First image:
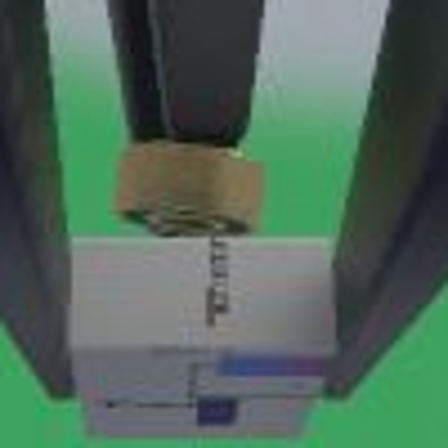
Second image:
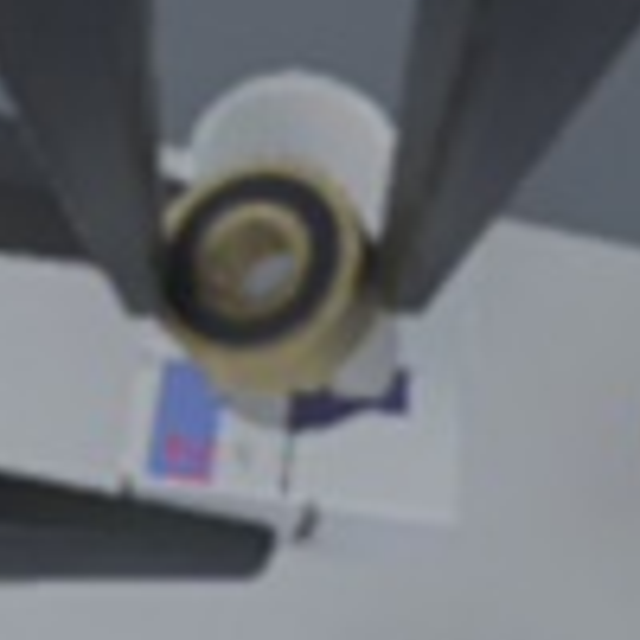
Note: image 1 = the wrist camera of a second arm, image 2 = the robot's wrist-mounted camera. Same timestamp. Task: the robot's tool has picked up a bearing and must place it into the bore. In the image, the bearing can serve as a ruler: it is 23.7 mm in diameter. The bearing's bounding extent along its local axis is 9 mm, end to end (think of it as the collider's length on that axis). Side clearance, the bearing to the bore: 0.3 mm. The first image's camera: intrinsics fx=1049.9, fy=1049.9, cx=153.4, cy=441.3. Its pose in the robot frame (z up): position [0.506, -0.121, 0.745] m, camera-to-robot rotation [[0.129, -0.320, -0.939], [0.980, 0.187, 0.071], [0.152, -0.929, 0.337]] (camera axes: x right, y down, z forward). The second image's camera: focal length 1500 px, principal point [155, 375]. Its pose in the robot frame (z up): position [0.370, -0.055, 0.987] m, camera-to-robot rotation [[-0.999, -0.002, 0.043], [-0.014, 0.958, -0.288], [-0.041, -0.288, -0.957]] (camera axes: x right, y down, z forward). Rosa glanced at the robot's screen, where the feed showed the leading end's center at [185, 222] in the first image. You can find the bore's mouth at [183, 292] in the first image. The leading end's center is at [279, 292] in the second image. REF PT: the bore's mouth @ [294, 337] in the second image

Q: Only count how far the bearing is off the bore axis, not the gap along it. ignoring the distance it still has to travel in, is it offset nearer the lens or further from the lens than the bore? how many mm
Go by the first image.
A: nearer the lens, 2.2 mm
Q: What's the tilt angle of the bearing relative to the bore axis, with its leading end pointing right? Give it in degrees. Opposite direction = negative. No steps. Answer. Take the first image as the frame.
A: -8
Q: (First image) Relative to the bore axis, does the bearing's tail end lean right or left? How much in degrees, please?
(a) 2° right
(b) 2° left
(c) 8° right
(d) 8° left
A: c
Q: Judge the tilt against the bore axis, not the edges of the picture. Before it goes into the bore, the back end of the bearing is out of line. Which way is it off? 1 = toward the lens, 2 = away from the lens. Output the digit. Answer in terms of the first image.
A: 1
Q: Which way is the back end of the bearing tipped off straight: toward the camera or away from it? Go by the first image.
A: The back end is tipped toward the camera.
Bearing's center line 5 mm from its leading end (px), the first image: [189, 190]
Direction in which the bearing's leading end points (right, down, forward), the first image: [-0.12, 0.99, 0.03]
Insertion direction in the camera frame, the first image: [0.00, 0.95, -0.33]
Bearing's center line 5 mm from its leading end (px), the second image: [263, 274]
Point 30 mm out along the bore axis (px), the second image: [310, 197]
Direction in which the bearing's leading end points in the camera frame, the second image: [0.40, 0.33, 0.85]
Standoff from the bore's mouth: 11.0 mm
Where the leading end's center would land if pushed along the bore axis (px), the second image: [275, 338]
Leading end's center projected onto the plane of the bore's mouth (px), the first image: [186, 285]
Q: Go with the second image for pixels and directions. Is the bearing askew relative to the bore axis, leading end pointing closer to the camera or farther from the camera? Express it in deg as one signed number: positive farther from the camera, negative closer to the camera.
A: +7
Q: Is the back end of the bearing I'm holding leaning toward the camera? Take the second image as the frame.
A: Yes.
